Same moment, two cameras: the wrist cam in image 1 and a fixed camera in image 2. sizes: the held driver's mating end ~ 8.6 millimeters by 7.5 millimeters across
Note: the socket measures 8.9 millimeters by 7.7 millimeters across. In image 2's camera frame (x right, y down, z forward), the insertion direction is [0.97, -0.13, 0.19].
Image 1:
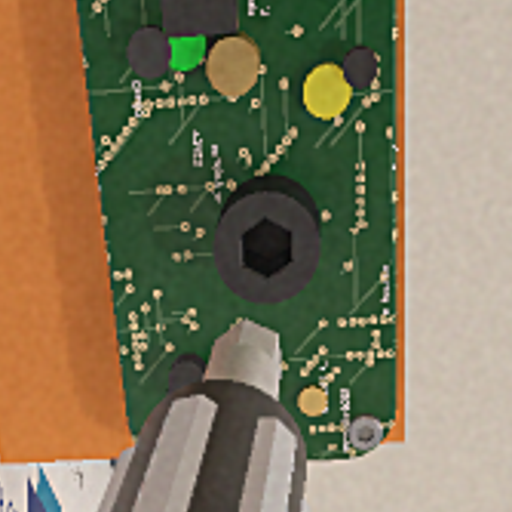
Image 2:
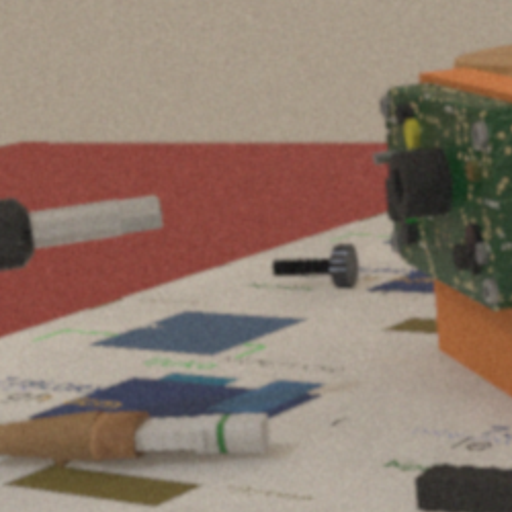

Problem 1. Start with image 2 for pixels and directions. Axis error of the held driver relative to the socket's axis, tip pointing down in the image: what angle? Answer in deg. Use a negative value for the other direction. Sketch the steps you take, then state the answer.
Tip at (159, 211)
30 mm back along its center line: (36, 229)
If it were straight, that would be at (36, 226)
The difference has a component of 3.3 px down in the image
At about 4.19 px/mm, that's 3.3 / 4.19 = 0.8 mm
Its rear end leans asin(0.8 / 30) = 2° that way, so its tip points up in the image
=> -2
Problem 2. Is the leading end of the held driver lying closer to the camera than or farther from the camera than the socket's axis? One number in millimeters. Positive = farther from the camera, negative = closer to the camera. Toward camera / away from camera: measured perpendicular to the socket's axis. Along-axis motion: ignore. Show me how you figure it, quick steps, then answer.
Image 2: tip at (159, 211), socket at (397, 186)
Image 1: tip at (249, 354), socket at (266, 249)
Let g be the gap along the axis, d the offset away from image 2's camera, and s the offset downward in image 2
s ≈ -1.1 mm
In image 2 it looks 57.7 mm out along the axis: 0.96 g + 0.27 d = 57.7
In image 1 it looks 11.7 mm out along the axis: 0.26 g - 0.9 d + 0.34 s = 11.7
Solving: g = 59.1 mm, d = 3.7 mm
=> 3.7
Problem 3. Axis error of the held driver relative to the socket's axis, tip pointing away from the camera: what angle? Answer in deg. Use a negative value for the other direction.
-2
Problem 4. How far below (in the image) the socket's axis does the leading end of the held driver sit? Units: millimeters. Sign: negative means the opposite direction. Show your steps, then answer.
Tip at (159, 211), socket at (397, 186)
Gap along the axis ≈ 58.9 mm
Pushed straight in, it lands at (393, 182)
Its miss has a component of 4.5 px up in the image
Scale that way ≈ 4.07 px/mm
Offset = 4.5 / 4.07 = 1.1 mm
=> -1.1
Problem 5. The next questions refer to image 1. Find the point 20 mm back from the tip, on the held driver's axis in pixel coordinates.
(233, 413)
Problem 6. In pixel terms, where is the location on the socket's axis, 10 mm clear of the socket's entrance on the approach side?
(263, 268)
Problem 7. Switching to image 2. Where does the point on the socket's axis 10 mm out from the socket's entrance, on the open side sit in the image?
(358, 191)
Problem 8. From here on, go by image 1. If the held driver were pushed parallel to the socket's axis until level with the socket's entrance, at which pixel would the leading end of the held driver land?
(268, 222)
